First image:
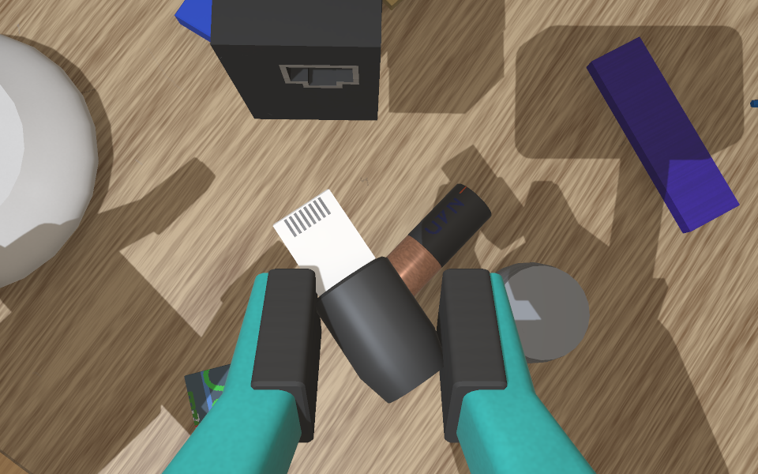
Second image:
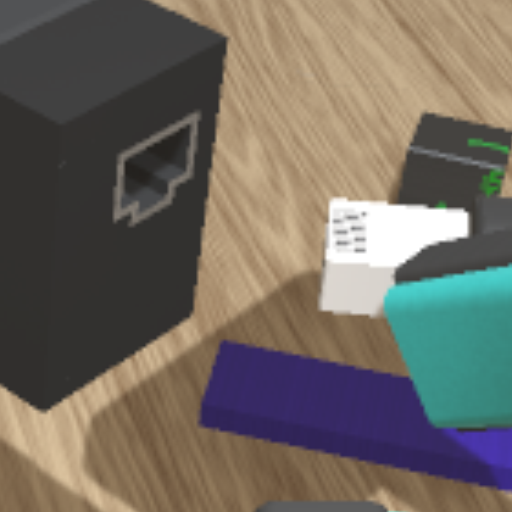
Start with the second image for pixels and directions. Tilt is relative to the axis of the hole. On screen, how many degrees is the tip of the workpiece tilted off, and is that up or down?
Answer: 22°, down

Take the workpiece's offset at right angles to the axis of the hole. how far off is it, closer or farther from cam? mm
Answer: closer, 3.3 mm

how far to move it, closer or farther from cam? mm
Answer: farther, 3.3 mm

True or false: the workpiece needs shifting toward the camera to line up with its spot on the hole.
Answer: False

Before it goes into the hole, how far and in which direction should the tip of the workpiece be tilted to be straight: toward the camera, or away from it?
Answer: 27° away from the camera

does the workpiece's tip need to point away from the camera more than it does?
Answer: yes
